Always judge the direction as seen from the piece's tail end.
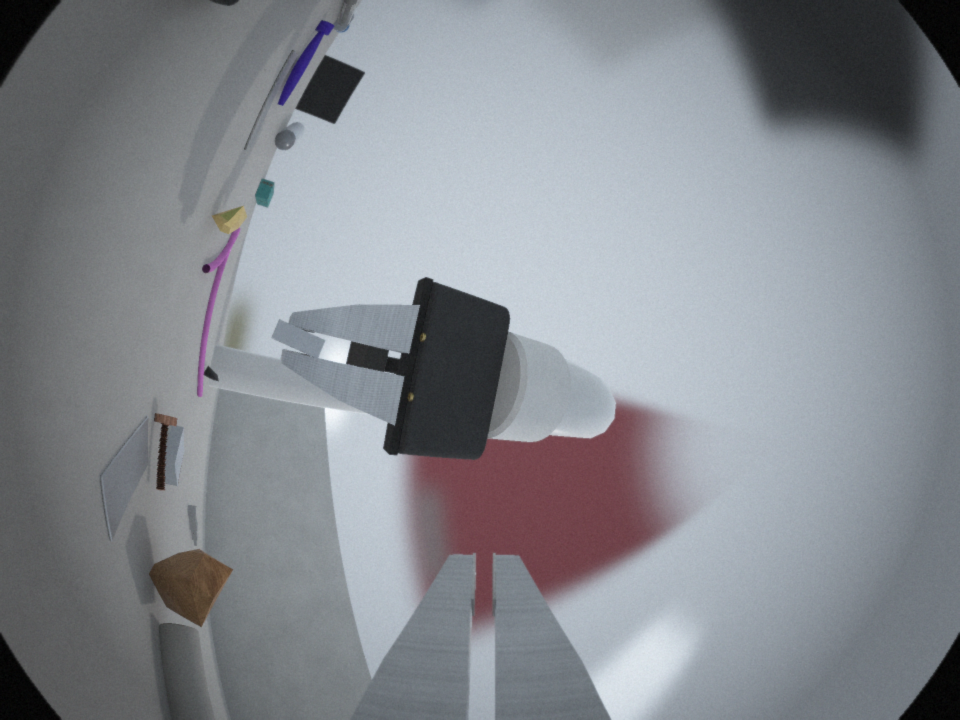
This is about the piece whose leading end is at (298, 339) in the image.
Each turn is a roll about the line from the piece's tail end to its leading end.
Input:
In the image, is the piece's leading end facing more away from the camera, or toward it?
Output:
toward
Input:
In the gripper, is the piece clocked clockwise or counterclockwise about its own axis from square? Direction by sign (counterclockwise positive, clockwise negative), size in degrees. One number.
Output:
11
